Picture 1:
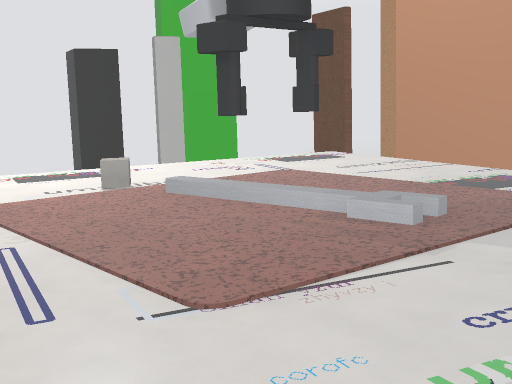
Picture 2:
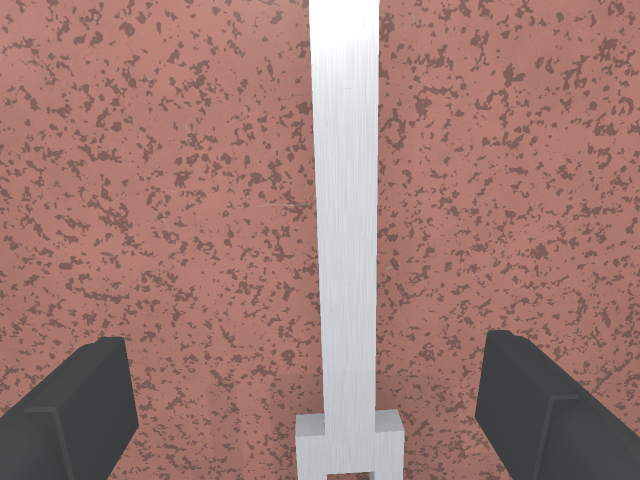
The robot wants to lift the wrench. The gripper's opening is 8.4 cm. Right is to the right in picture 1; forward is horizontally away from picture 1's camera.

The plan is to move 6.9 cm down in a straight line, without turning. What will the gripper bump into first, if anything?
Nothing
